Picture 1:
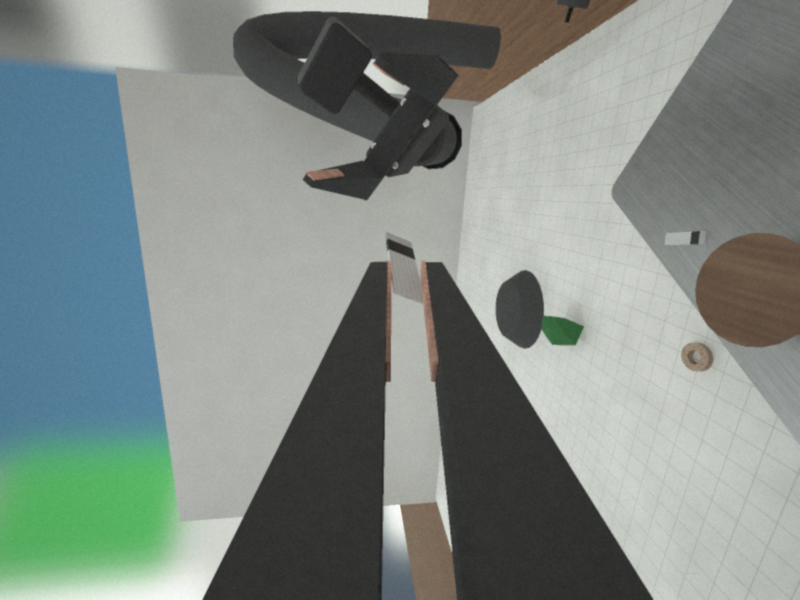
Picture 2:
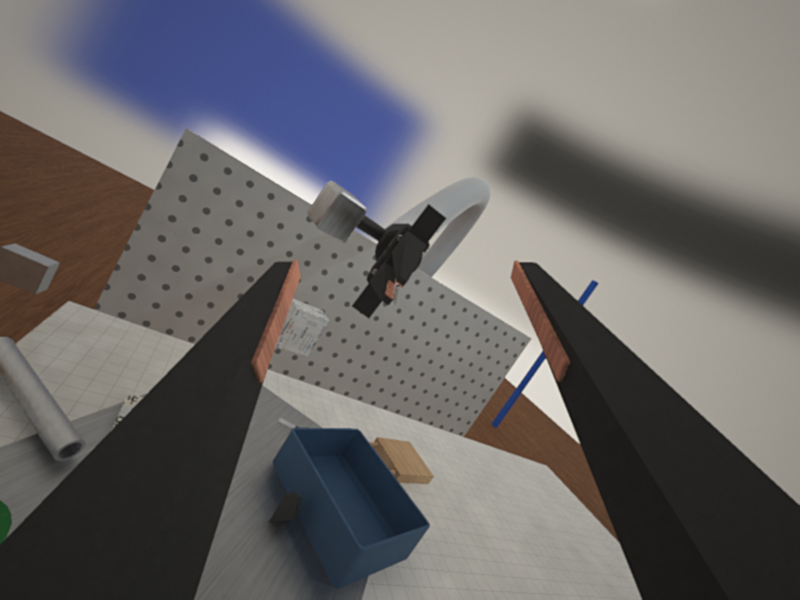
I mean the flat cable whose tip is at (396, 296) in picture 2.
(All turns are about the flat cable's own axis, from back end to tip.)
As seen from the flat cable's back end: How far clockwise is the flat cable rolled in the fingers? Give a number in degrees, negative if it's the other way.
26

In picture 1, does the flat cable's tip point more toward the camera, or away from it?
Away

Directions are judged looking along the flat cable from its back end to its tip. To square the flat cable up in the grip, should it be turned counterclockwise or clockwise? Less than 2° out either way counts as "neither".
Counterclockwise

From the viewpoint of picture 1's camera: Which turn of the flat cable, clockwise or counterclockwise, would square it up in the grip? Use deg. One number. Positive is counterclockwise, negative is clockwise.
26
